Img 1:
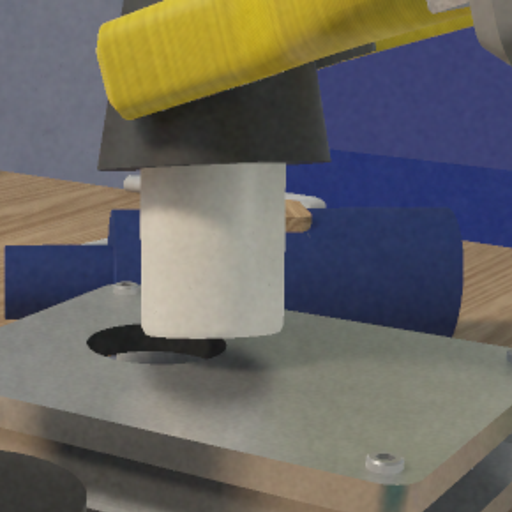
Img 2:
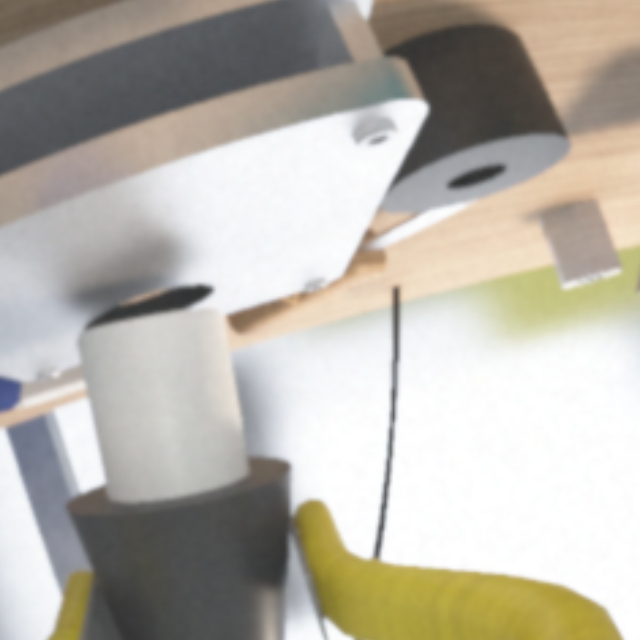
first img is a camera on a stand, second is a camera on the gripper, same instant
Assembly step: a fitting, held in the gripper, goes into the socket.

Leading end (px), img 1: (212, 332)
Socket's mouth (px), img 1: (156, 343)
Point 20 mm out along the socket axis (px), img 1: (161, 219)
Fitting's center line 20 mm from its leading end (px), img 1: (212, 200)
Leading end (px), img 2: (147, 320)
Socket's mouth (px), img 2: (149, 310)
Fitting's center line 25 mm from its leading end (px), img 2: (178, 481)
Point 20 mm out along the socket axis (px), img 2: (187, 425)
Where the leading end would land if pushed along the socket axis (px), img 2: (140, 298)
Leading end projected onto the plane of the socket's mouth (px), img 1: (210, 353)
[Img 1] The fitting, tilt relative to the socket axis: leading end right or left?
Right
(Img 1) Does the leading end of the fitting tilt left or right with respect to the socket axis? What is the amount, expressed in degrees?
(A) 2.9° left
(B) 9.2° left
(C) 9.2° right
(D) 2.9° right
D
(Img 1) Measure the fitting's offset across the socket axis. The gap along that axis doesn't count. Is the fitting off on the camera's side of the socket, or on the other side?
the camera's side
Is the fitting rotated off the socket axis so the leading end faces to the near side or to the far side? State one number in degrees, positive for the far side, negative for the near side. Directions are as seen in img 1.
-11.2
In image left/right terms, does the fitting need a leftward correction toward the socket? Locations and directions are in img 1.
Yes
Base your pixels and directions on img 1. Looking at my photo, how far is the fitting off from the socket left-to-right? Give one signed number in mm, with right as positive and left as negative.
+9 mm
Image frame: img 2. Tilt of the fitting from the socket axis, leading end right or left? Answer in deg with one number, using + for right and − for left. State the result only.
7.7
